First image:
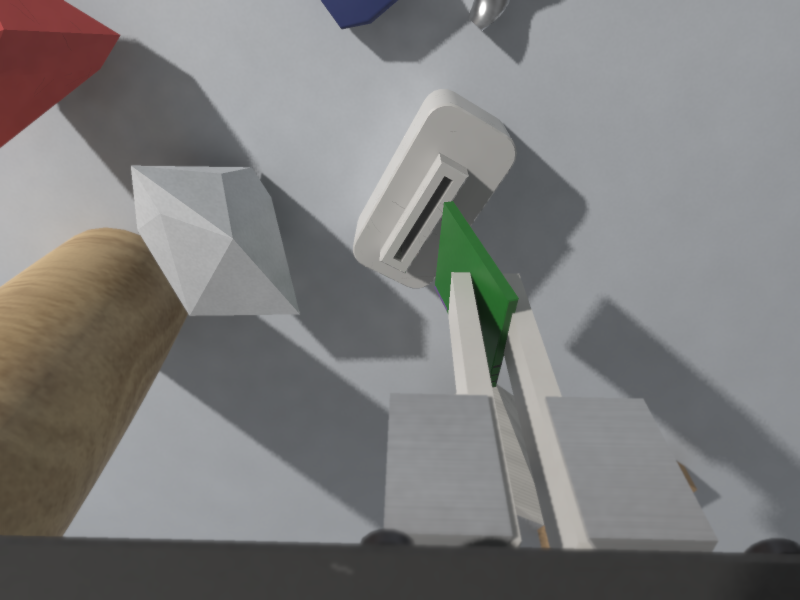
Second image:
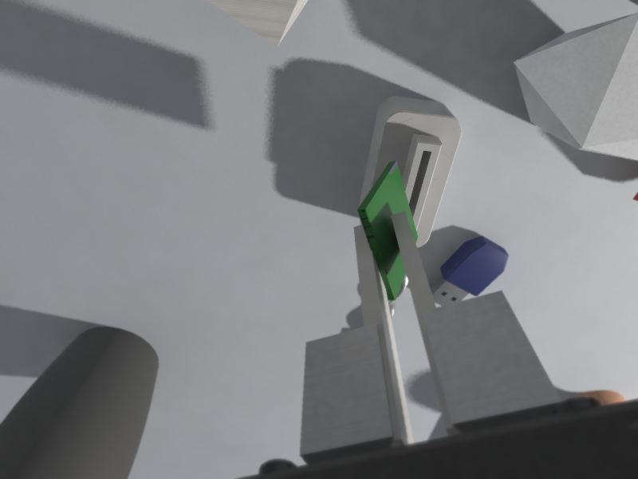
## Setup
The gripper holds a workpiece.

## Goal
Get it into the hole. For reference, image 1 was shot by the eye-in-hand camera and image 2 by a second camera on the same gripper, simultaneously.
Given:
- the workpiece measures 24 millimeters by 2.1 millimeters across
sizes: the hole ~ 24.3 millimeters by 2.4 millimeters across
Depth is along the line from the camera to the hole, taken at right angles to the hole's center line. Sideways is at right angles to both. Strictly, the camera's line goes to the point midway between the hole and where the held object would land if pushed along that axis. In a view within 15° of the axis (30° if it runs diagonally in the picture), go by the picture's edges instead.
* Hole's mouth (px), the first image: (421, 221)
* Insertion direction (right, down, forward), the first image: [0.01, -0.54, 0.84]
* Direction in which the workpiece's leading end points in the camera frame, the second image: [0.35, -0.47, 0.81]
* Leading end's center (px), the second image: (404, 200)
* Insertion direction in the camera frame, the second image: [0.02, -0.55, 0.84]
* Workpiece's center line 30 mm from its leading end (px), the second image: (379, 252)

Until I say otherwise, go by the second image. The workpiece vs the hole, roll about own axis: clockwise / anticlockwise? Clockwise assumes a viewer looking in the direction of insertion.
Anticlockwise

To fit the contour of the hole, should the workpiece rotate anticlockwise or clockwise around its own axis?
Clockwise
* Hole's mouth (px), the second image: (417, 189)

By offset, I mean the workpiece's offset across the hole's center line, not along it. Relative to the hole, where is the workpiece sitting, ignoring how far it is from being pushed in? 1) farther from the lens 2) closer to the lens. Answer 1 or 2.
2
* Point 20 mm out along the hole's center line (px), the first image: (423, 261)
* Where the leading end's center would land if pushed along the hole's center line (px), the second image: (399, 187)
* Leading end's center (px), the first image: (442, 246)
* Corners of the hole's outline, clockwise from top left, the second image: (423, 150), (431, 151), (411, 223), (403, 222)
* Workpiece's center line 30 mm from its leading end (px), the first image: (497, 340)

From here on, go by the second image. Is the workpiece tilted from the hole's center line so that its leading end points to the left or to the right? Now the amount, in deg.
Right, 17°

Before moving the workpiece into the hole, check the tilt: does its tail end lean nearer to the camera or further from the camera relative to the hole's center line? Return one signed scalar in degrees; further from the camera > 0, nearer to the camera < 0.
-11

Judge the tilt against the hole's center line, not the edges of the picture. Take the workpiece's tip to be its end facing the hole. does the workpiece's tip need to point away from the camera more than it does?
no
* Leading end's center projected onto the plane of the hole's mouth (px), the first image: (441, 230)
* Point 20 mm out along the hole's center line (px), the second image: (430, 222)
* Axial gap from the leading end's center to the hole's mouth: 8.4 mm
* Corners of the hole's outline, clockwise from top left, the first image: (444, 175), (453, 180), (401, 262), (392, 258)

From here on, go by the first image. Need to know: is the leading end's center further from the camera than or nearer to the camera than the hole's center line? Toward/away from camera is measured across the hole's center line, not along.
Further

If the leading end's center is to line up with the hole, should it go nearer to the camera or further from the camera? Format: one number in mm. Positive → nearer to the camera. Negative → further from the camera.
2.9
